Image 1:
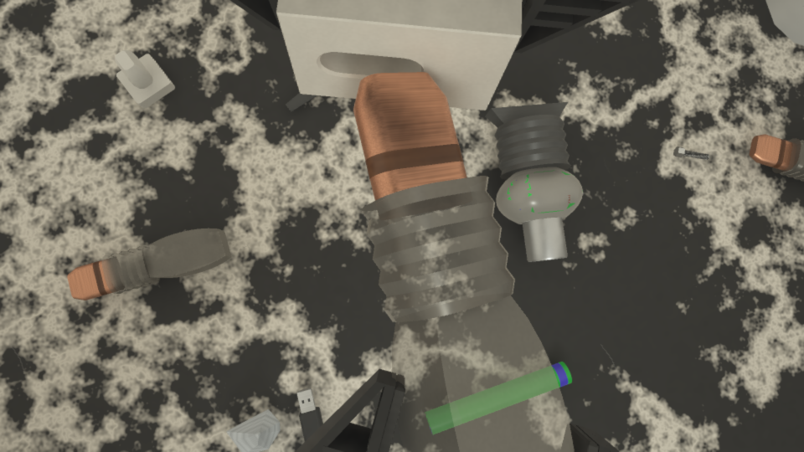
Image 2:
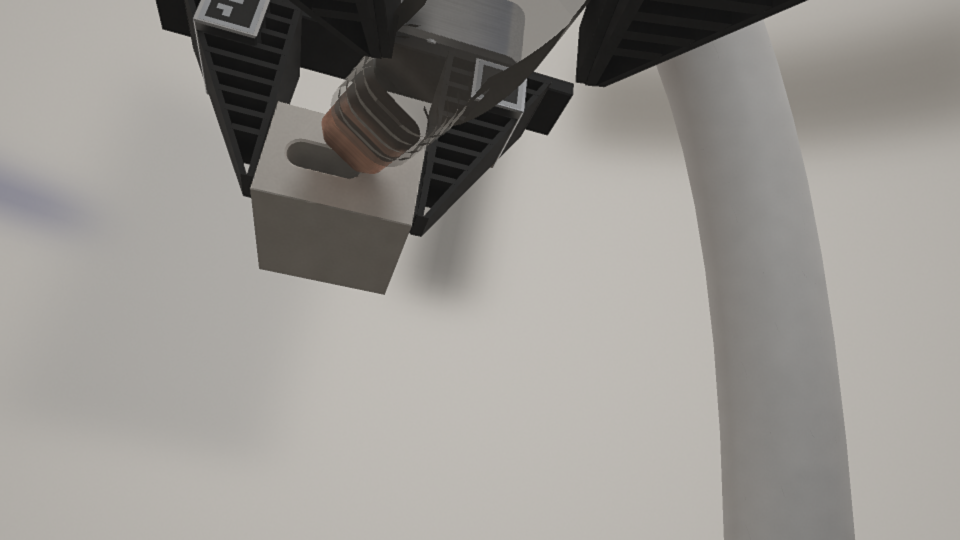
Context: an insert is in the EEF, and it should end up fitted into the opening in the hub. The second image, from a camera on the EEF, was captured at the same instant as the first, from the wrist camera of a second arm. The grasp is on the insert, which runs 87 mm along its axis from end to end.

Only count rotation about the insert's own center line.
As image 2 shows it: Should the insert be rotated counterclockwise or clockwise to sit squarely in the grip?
counterclockwise
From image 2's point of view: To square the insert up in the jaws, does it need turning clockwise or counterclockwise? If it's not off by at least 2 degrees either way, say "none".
counterclockwise
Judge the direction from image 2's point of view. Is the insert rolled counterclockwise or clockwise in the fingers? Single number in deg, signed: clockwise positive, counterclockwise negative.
28.6
